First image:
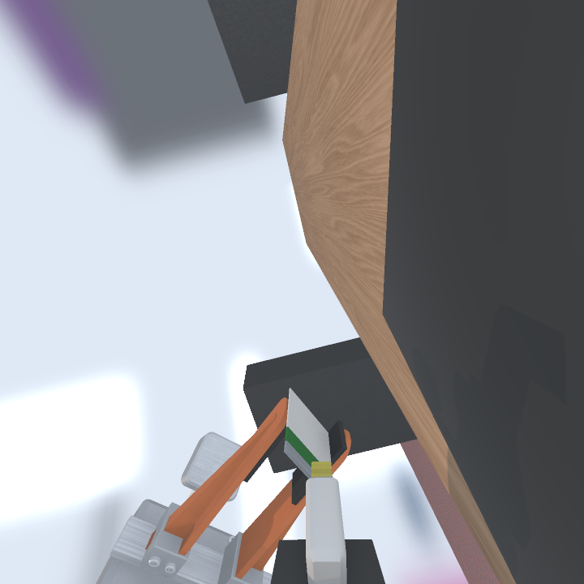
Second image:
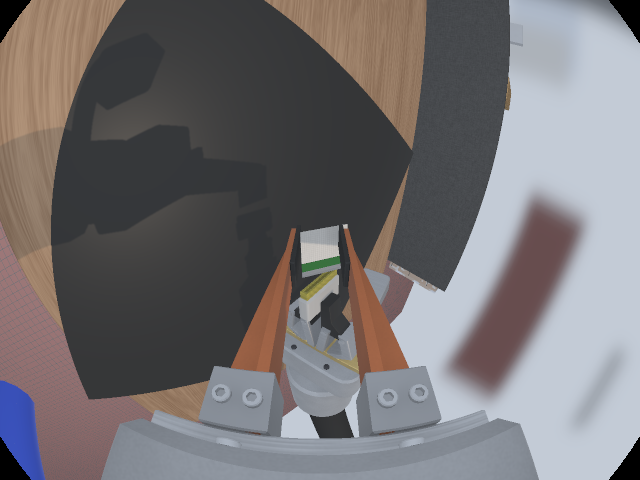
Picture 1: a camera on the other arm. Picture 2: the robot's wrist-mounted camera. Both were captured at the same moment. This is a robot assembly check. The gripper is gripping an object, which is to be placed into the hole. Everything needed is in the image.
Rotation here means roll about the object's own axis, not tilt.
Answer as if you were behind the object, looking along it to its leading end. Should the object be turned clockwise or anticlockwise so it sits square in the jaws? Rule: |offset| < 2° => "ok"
clockwise
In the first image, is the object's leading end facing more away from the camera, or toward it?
toward
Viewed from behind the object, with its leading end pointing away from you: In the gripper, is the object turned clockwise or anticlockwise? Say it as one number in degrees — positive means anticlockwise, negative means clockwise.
22
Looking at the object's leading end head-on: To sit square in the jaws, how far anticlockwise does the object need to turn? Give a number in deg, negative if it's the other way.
22
